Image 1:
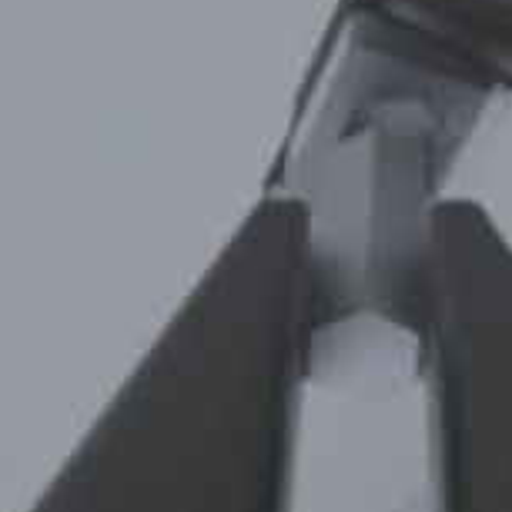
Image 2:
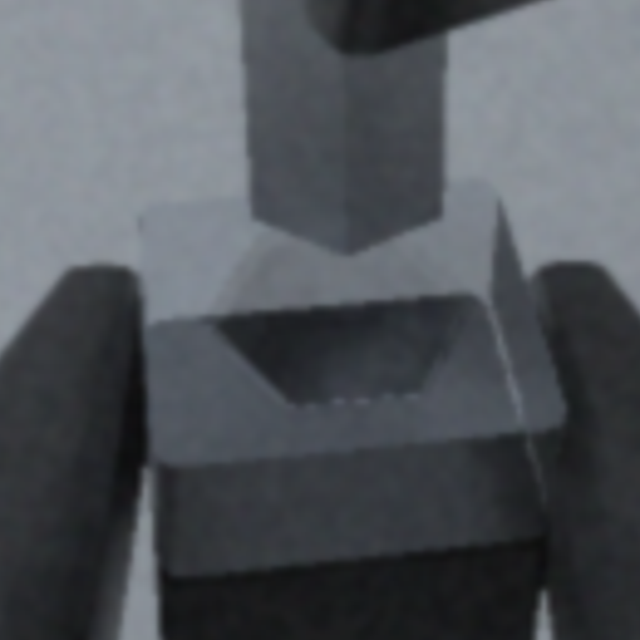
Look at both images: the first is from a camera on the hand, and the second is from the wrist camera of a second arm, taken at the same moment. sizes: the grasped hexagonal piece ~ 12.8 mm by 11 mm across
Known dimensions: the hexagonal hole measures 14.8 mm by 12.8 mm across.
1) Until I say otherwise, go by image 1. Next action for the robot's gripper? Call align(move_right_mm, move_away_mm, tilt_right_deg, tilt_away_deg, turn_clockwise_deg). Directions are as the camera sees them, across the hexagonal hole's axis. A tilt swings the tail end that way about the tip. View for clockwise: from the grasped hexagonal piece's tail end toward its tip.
align(2.4, 1.7, 1, -2, 21)
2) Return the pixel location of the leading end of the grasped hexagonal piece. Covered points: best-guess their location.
(374, 171)
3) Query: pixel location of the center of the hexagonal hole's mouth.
(395, 152)
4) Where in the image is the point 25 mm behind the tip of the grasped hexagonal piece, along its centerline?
(365, 323)
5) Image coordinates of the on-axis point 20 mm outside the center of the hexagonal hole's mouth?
(396, 254)
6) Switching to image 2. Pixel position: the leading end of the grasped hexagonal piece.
(347, 189)
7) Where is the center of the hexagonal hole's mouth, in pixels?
(340, 308)
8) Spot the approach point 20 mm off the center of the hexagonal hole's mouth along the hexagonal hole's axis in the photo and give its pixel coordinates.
(350, 38)
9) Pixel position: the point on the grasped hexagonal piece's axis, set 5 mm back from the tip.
(346, 123)
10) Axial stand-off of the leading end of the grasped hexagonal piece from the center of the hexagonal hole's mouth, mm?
7 mm
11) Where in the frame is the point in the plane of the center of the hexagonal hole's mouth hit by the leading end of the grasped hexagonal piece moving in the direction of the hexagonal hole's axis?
(344, 273)
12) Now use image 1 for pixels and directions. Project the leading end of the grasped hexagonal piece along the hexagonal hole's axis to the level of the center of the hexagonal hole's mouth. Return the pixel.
(375, 139)
